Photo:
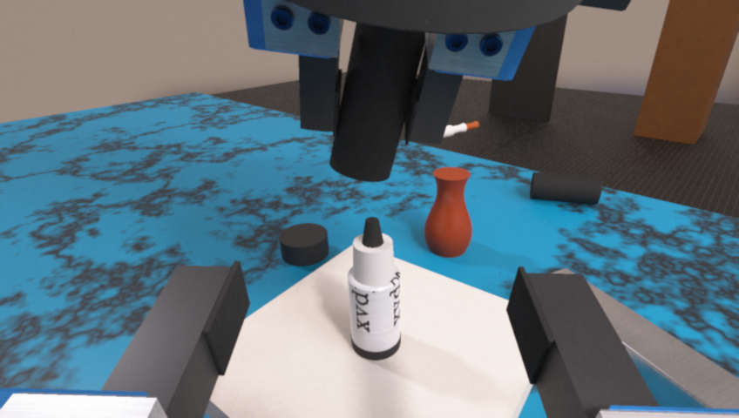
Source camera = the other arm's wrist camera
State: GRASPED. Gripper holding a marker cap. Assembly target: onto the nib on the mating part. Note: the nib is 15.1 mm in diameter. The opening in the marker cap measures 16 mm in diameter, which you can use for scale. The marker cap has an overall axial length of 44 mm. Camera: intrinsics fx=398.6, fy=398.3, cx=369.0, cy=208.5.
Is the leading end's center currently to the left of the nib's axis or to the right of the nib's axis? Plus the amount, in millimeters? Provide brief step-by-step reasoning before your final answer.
Leading end at x=359, y=169, nib at x=372, y=220
Gap along the axis ≈ 16.7 mm
Pushed straight on, it lands at x=361, y=215
Its miss has a component of 10.1 px to the left
Scale that way ≈ 2.96 px/mm
Offset = 10.1 / 2.96 = 3.4 mm
Answer: 3.4 mm left
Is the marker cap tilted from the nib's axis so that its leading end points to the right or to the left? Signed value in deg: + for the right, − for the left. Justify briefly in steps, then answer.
Leading end at x=359, y=169
30 mm back along its center line: x=381, y=74
If it were straight, that would be at x=355, y=72
The difference has a component of 26.0 px to the right
At about 3.44 px/mm, that's 26.0 / 3.44 = 7.6 mm
Its upper end leans asin(7.6 / 30) = 15° that way, so its leading end points to the left
Answer: -15
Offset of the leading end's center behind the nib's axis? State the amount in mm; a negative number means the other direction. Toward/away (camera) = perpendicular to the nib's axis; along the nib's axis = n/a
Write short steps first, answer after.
Leading end at x=359, y=169, nib at x=372, y=220
Gap along the axis ≈ 16.7 mm
Pushed straight on, it lands at x=361, y=215
Its miss has a component of 5.1 px away from the viewer
Scale that way ≈ 1.38 px/mm
Offset = 5.1 / 1.38 = 3.7 mm
Answer: 3.7
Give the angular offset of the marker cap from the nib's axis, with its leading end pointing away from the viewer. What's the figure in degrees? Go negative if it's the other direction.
0
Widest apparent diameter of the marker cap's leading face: 62 px
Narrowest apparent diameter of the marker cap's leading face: 21 px
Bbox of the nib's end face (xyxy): [365, 216, 378, 223]
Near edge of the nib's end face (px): x=372, y=223
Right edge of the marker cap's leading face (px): x=389, y=175
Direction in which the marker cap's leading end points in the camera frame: [-0.22, 0.88, 0.42]
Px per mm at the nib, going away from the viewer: 1.4
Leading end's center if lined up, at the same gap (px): x=370, y=173
